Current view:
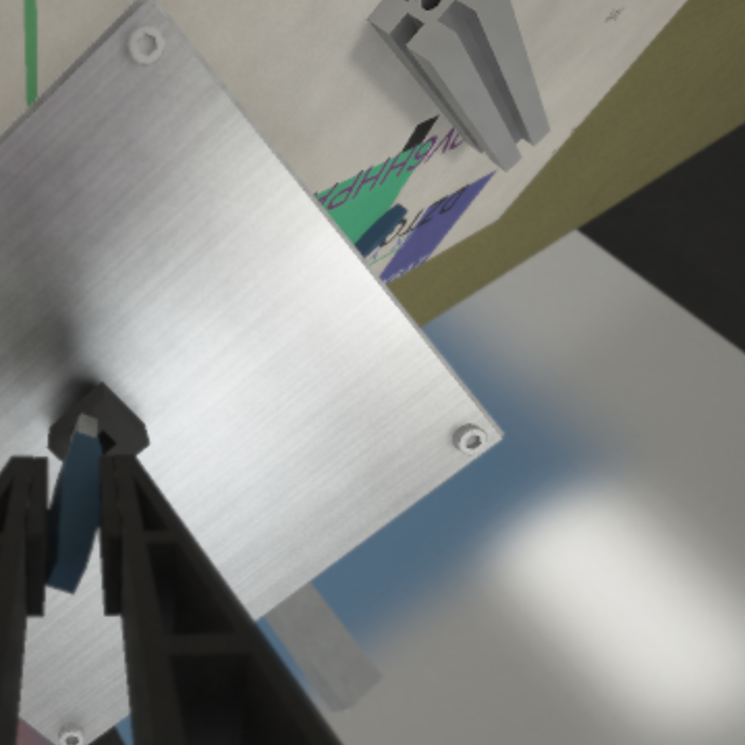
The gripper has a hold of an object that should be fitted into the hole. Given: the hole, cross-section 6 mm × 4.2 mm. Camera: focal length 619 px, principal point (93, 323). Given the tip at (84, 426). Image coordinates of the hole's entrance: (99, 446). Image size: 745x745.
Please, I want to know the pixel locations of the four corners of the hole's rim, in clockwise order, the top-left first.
(80, 449), (103, 429), (117, 443), (95, 462)
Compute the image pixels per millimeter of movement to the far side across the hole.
4.6
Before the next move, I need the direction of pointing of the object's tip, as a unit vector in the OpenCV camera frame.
[0.05, -0.38, 0.93]
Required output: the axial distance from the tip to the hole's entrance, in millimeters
0.5
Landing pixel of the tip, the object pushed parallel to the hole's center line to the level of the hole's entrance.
(84, 425)
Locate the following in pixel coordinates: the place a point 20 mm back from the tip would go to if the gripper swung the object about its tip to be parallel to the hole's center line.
(87, 482)
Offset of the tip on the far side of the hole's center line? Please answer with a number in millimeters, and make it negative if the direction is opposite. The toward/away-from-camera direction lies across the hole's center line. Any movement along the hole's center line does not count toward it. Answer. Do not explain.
-4.7
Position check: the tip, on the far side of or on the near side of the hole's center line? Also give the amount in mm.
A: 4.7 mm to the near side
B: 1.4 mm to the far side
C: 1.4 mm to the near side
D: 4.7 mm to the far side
A
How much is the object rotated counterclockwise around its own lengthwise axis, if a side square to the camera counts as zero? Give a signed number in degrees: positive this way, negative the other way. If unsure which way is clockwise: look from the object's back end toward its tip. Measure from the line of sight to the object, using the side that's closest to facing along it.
-14.0
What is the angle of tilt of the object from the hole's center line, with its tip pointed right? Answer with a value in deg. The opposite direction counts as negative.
+5.2
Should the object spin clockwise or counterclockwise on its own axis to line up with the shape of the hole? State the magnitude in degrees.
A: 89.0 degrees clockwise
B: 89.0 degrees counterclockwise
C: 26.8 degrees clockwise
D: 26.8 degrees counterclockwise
C
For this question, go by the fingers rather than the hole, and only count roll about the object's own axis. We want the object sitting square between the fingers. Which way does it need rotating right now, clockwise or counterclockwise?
It needs rotating counterclockwise, by 19.9°.
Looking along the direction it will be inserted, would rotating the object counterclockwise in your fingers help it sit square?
Yes
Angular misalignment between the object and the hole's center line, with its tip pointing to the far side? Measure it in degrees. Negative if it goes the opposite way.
-5.2
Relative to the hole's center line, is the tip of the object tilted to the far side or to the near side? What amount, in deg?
5.2 degrees to the near side
